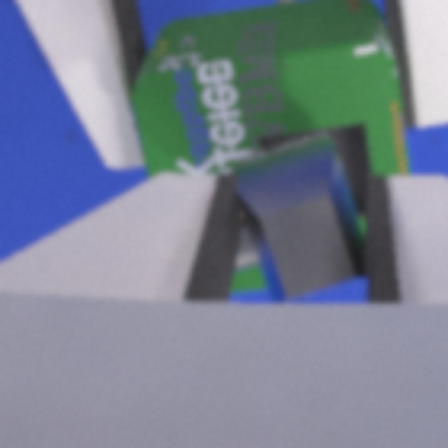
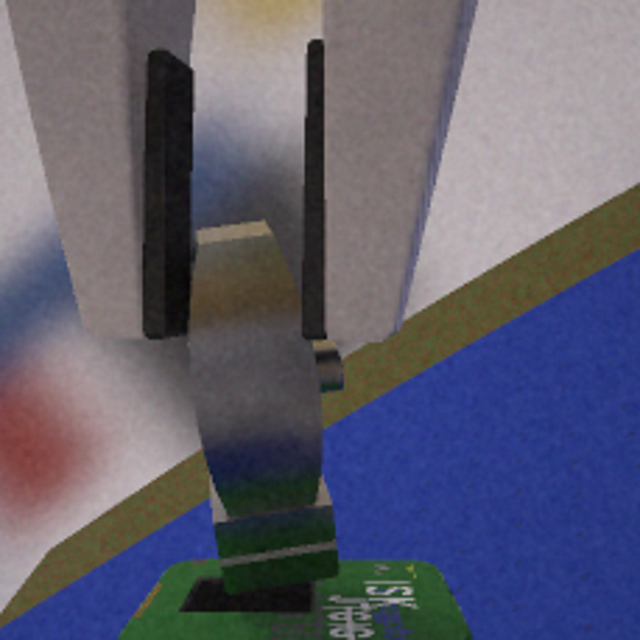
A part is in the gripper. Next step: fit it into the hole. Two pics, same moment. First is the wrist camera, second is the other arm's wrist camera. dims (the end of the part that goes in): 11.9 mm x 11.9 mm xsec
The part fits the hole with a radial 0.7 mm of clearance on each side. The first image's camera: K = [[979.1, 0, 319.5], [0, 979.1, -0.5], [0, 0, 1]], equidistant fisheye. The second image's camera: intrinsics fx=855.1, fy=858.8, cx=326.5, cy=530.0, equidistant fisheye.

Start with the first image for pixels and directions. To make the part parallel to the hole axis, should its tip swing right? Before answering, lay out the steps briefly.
Tip at (294, 188)
30 mm back along its center line: (305, 236)
If it were straight, that would be at (292, 326)
The difference has a component of 13.8 px right
At about 10.15 px/mm, that's 13.8 / 10.15 = 1.4 mm
Its tail end leans asin(1.4 / 30) = 3° that way, so its tip points left
So: Yes
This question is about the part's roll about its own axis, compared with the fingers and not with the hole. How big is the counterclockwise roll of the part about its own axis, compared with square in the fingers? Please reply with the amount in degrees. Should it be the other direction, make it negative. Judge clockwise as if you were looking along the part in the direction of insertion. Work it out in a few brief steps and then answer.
Across its tip, its midline runs from (252, 201) to (337, 174)
Square in the fingers, that would run from (250, 187) to (339, 187)
So it's rolled about 18° counterclockwise
So: 18
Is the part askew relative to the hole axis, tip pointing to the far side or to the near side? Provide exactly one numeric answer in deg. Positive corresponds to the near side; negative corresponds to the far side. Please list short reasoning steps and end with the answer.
If it were straight, the part would be seen about 28° from end-on
It's seen about 9° from end-on
Its tail end leans 28 - 9 = 19° to the near side, so its tip points to the far side
So: -19
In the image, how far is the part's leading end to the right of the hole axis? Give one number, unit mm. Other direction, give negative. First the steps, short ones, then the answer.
Tip at (294, 188), hole at (319, 177)
Gap along the axis ≈ 4.4 mm
Pushed straight in, it lands at (295, 172)
Its miss has a component of 24.3 px left
Scale that way ≈ 7.6 px/mm
Offset = 24.3 / 7.6 = 3.2 mm
So: -3.2
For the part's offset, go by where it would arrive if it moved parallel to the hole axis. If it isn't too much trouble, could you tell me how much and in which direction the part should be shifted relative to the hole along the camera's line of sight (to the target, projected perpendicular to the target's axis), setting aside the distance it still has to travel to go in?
0.8 mm away from the camera
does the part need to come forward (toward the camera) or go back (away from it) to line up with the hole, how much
back, 0.8 mm
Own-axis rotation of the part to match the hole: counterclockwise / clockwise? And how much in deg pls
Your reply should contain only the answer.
Clockwise, 8°
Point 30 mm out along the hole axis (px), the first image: (324, 308)
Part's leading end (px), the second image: (277, 558)
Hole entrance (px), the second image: (251, 593)
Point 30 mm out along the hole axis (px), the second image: (247, 318)
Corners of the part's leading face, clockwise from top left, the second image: (223, 540), (320, 525), (336, 577), (229, 594)
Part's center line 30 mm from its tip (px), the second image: (239, 284)
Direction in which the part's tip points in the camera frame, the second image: [0.09, 0.86, 0.50]
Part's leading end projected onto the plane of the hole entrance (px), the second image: (277, 597)
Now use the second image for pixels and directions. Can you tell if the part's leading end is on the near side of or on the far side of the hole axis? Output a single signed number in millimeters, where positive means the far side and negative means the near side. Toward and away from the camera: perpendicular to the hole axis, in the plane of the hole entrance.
-1.5
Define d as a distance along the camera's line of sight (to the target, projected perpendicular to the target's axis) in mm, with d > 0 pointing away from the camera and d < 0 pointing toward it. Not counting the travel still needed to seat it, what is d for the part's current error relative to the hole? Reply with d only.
-1.5
